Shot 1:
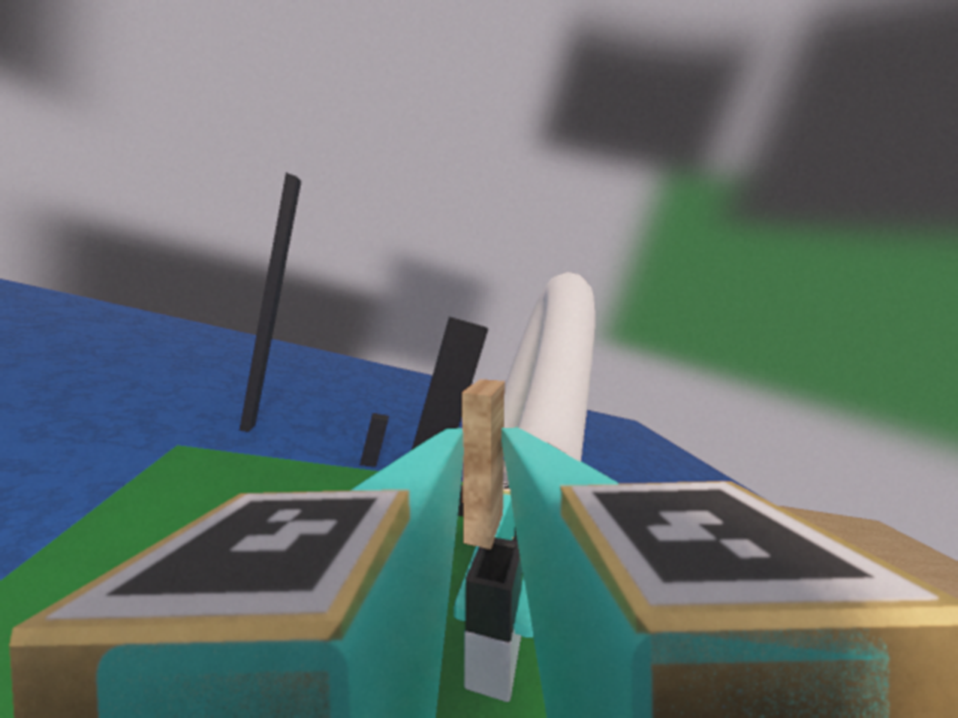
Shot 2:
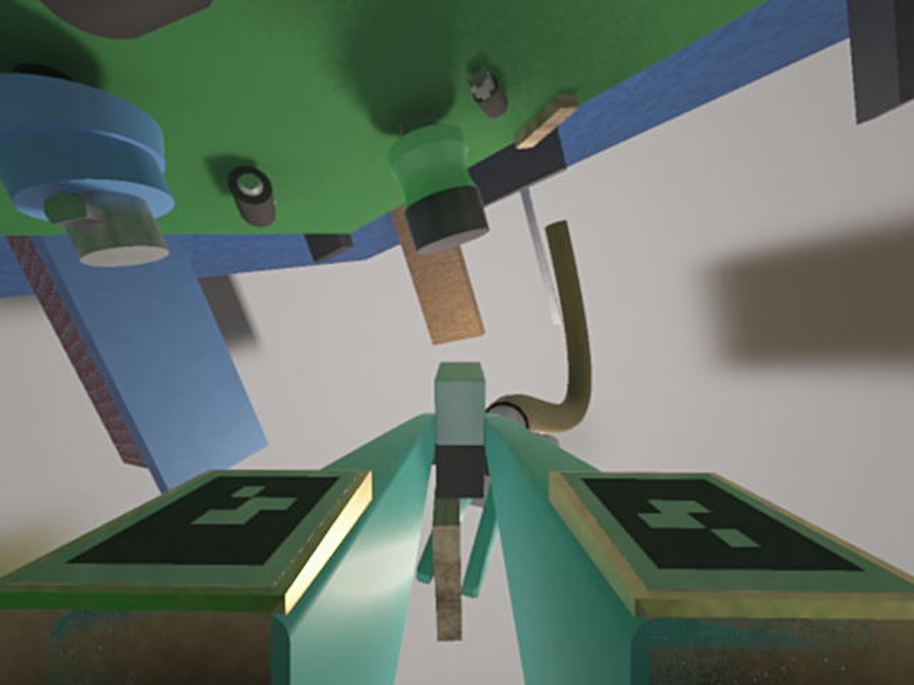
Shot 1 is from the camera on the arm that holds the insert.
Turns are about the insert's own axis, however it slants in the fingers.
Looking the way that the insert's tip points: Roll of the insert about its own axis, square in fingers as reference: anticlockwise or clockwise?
Clockwise
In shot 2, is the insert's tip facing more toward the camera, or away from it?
Toward
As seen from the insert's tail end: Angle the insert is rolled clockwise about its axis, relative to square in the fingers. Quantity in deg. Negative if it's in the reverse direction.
17
